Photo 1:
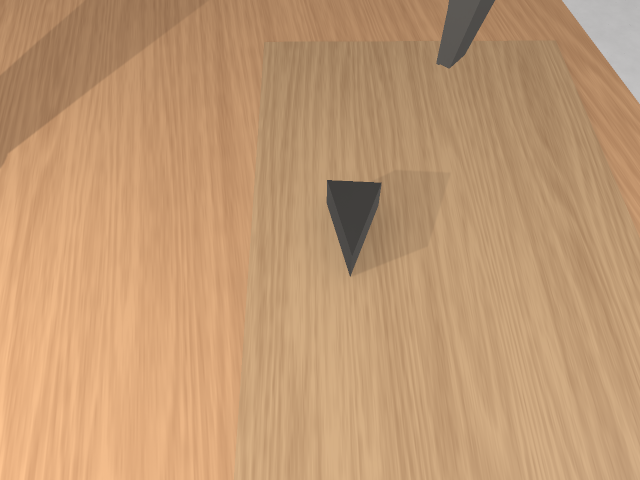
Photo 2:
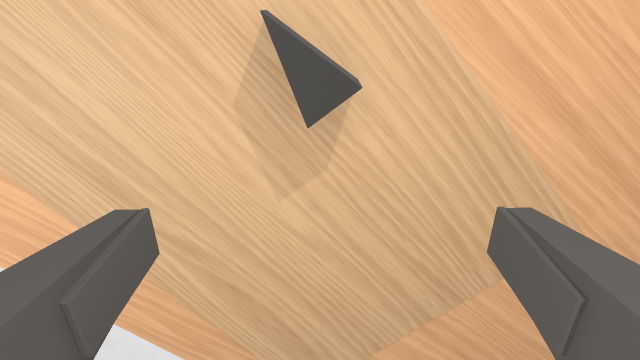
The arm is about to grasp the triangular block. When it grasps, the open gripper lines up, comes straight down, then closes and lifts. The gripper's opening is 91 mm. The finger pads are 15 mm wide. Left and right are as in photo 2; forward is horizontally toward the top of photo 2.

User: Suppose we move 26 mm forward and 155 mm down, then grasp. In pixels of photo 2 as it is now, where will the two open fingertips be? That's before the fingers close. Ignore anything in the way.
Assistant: (249, 59) and (395, 58)

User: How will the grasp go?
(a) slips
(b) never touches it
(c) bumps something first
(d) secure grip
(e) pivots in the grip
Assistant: d

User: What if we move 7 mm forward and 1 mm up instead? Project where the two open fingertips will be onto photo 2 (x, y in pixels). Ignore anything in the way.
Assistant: (148, 208) and (497, 207)

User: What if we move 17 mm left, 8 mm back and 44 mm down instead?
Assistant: (163, 186) and (396, 185)
